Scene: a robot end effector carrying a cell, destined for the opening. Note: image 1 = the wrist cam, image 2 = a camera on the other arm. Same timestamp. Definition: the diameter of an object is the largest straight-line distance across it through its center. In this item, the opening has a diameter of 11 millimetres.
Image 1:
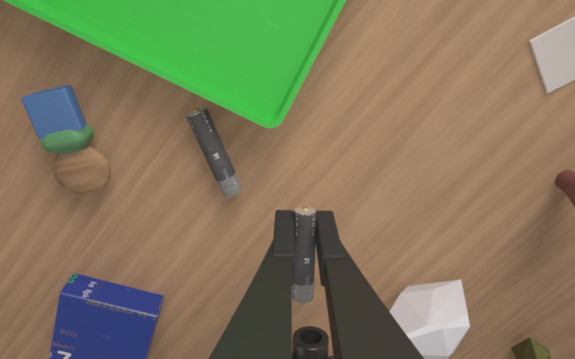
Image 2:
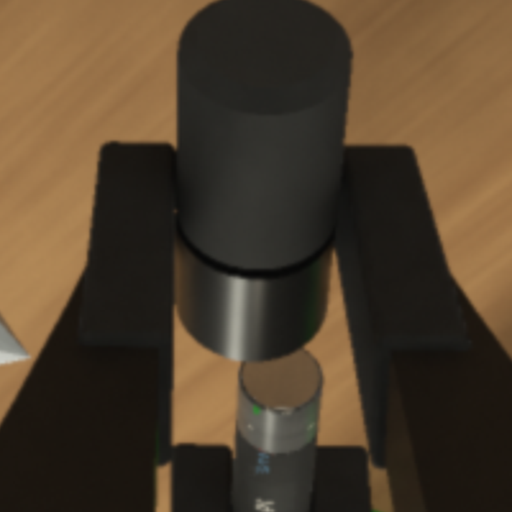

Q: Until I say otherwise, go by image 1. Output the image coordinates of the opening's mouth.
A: [310, 336]

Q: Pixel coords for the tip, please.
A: [302, 297]

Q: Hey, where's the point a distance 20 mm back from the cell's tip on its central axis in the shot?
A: [303, 259]

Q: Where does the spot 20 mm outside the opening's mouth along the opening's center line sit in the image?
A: [312, 300]

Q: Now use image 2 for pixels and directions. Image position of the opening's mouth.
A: [251, 301]

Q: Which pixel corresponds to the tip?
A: [280, 375]

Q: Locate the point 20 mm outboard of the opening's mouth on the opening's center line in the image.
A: [245, 402]

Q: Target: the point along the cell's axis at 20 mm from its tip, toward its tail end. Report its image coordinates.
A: [273, 463]

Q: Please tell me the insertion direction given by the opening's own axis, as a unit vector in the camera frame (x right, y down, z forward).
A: [0.01, -0.73, -0.69]

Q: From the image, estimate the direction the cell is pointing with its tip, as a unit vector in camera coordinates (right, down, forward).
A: [0.01, -0.71, -0.70]

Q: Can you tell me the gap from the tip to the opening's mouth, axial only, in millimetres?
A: 19.3

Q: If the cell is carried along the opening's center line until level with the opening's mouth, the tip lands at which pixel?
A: [288, 276]

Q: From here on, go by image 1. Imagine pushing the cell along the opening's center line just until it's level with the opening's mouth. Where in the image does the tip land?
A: [301, 332]

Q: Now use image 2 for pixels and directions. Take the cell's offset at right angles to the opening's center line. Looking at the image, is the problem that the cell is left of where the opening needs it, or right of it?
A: It's right of it.

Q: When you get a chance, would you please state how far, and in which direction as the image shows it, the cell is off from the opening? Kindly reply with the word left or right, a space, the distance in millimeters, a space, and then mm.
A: right 4.0 mm

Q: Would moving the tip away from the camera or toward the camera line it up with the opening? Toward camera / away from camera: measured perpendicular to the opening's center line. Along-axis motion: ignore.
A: Toward

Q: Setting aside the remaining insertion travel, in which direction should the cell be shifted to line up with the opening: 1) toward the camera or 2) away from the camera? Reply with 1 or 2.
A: 1
